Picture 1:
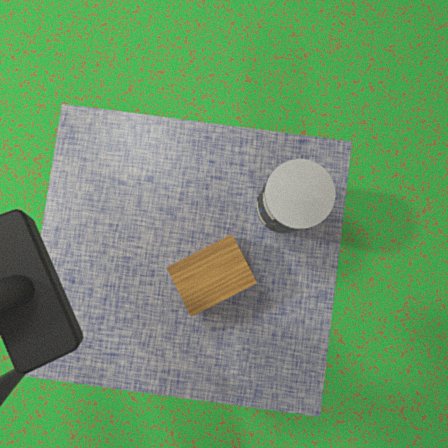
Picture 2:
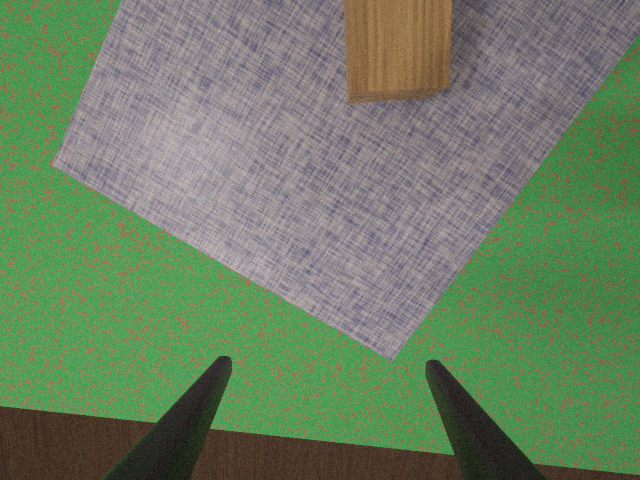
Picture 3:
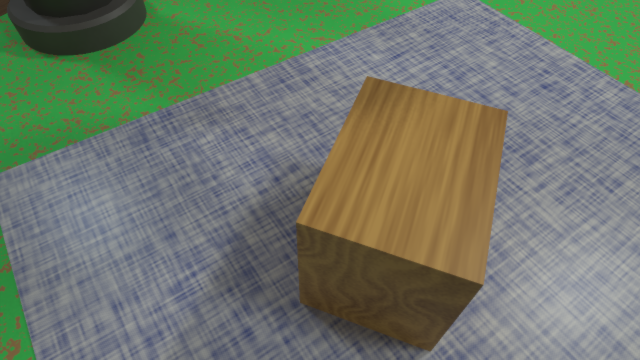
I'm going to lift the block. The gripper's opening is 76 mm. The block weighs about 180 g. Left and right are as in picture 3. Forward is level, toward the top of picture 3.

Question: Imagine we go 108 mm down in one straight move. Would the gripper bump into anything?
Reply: No.
